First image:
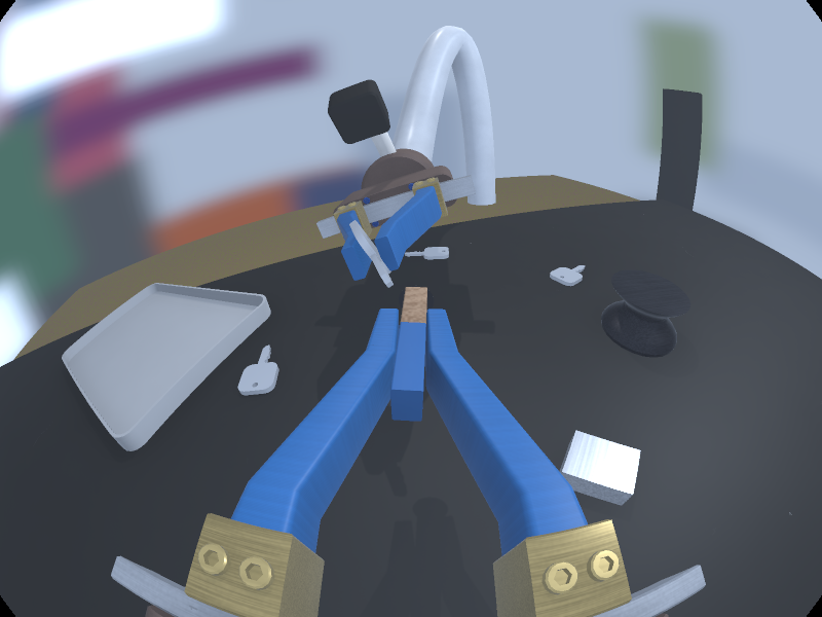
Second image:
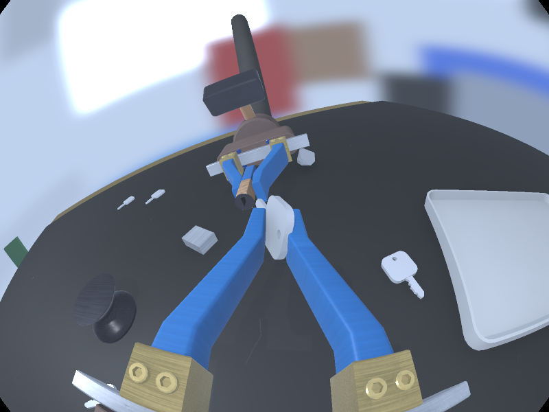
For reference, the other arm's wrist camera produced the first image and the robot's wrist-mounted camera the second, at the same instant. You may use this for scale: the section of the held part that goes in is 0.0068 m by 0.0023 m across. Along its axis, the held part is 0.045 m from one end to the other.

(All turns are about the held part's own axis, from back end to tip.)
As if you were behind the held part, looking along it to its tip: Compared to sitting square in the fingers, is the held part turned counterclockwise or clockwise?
Clockwise
